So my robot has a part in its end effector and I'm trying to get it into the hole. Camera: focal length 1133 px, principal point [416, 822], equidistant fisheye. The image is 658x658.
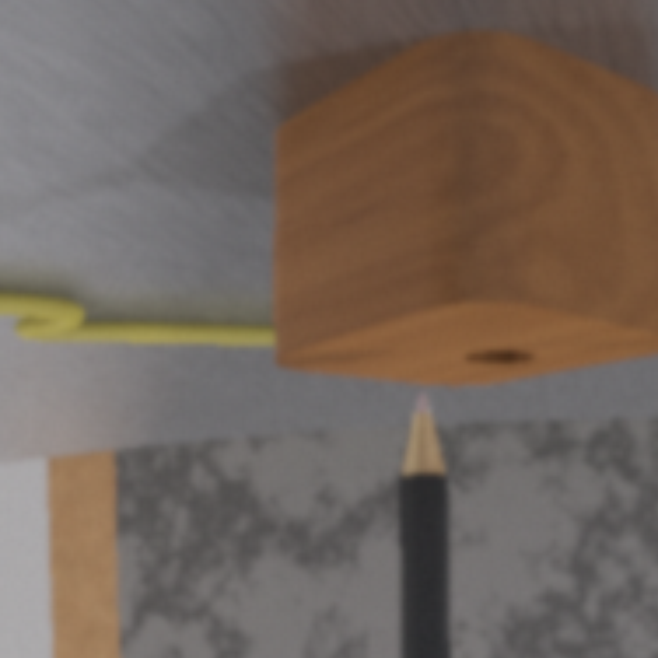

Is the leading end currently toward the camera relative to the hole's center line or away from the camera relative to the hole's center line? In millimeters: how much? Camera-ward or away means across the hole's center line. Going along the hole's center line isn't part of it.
Can't tell exactly from this view: somewhere between 12 mm toward and 0 mm. I'd look again from closer, or from another side.
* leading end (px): [422, 393]
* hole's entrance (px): [500, 357]
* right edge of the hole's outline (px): [535, 357]
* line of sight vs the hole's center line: 79 degrees
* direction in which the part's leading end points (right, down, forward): [-0.01, -0.98, -0.21]
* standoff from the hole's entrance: 7 mm
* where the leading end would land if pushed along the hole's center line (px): [422, 348]
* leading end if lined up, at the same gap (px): [500, 400]
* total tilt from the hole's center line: 0 degrees
